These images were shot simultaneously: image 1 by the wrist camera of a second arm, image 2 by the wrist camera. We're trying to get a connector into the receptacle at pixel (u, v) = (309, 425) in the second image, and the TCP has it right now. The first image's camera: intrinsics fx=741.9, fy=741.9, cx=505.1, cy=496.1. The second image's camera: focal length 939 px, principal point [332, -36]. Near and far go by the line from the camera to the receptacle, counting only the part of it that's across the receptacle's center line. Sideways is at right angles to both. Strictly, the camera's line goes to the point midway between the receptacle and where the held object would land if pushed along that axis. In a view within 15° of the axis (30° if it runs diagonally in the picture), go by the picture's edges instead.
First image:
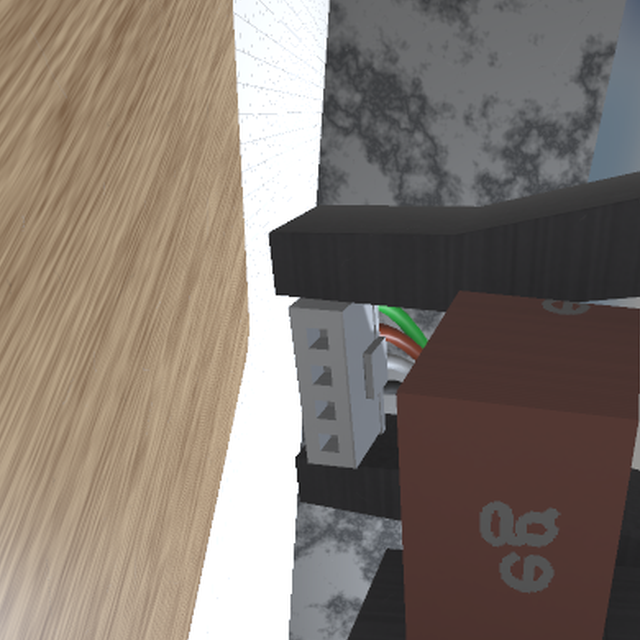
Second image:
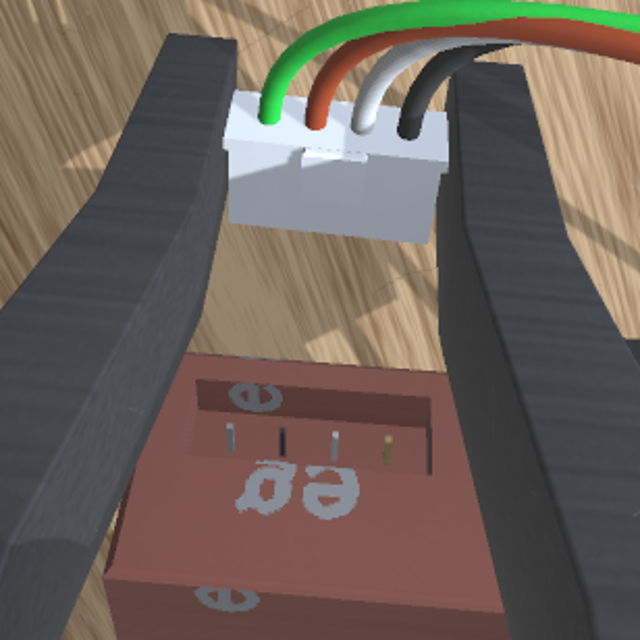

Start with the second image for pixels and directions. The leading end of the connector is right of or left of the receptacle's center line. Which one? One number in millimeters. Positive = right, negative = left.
1.8
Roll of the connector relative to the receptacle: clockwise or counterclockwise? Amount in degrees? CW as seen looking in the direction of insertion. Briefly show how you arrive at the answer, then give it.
Across its leading end, its midline runs from [234, 200] to [427, 221]
Matched to the receptacle, that would run from [233, 201] to [427, 220]
So it's rolled about 1° clockwise
Answer: Clockwise, 1 deg
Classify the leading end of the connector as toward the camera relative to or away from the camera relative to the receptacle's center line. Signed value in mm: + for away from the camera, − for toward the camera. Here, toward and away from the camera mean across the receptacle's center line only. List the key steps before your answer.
The second image: leading end at [330, 210], receptacle at [309, 425]
The first image: leading end at [323, 393], receptacle at [512, 415]
Let g be the gap along the axis, d the offset away from the second image's camera, and s the offset to the right in the second image
s ≈ 1.8 mm
In the second image it looks 26.7 mm out along the axis: 0.49 g + 0.87 d - 0.01 s = 26.7
In the first image it looks -5.7 mm out along the axis: 0.49 g - 0.15 d - 0.86 s = -5.7
Solving: g = 0.8 mm, d = 30.3 mm
Answer: 30.3
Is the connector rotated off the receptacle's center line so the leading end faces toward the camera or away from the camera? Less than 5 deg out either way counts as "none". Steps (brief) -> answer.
If it were straight, the connector would be seen about 41° from end-on
It's seen about 41° from end-on
Its tail end leans 41 - 41 = 0°
Answer: none
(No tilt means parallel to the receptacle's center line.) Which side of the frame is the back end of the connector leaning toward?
Right
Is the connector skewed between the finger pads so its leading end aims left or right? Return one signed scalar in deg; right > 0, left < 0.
0
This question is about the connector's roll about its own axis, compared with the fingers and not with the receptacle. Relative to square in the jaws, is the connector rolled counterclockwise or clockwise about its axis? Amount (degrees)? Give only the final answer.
Clockwise, 1 deg
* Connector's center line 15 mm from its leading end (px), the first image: [353, 358]
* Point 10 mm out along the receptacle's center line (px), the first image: [521, 386]
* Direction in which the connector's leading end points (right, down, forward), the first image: [-0.15, 0.53, -0.84]
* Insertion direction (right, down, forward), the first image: [-0.15, 0.56, -0.82]
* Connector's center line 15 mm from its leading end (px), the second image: [337, 132]
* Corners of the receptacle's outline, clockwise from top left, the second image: [195, 378], [431, 397], [432, 475], [179, 454]
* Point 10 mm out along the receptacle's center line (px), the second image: [310, 373]
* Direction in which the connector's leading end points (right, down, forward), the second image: [-0.06, 0.82, 0.56]
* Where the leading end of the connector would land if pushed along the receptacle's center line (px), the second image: [330, 213]
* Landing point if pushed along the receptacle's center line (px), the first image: [322, 394]
